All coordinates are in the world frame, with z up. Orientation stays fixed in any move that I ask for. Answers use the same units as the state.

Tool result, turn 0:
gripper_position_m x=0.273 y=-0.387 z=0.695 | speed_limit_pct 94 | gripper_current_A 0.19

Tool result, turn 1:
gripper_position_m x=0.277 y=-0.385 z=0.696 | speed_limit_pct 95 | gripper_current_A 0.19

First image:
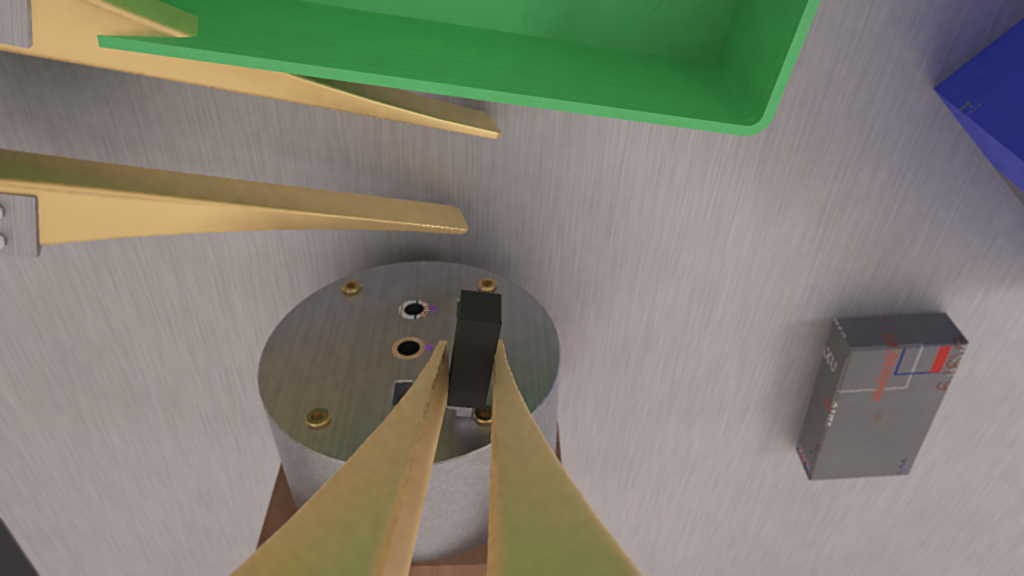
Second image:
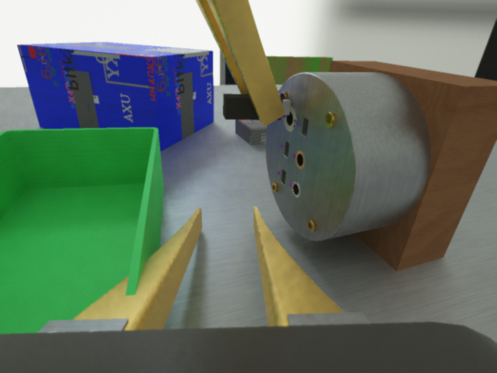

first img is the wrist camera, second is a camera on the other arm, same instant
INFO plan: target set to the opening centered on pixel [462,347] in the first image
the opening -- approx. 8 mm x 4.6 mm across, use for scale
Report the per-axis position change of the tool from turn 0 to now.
x=0.004 y=0.002 z=0.001

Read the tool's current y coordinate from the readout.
-0.385

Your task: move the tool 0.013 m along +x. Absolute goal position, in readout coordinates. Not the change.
x=0.290 y=-0.385 z=0.696
